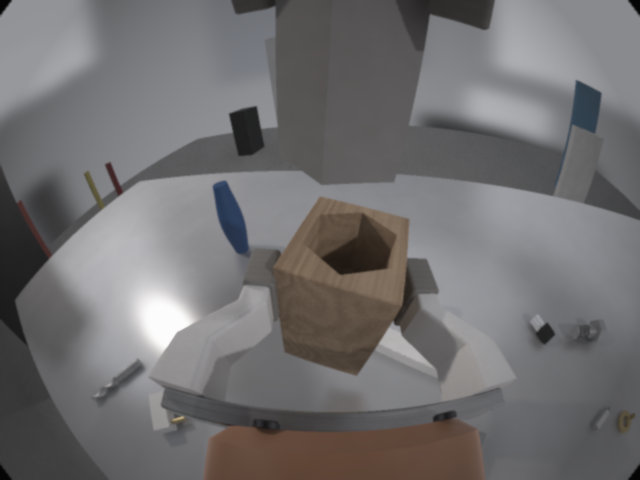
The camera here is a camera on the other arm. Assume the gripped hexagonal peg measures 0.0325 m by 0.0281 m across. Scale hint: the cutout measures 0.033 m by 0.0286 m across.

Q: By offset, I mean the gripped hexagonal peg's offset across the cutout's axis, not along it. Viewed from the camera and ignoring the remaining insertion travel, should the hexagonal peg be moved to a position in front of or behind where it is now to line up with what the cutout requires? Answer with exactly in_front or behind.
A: behind

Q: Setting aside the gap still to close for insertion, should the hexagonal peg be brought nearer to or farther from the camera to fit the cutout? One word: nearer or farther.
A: farther

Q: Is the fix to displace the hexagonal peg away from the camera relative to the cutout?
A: Yes

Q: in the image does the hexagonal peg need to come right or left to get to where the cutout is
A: right

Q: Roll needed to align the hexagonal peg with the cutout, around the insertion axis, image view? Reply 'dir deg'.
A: ccw 2

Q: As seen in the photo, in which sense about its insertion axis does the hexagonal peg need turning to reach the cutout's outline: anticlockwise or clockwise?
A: anticlockwise

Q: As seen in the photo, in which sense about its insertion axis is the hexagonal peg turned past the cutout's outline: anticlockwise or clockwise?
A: clockwise

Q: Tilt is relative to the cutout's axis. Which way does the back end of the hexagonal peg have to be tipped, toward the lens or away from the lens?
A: Away from the lens

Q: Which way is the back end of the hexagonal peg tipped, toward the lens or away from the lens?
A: Toward the lens

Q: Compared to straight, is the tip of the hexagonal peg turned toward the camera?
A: No
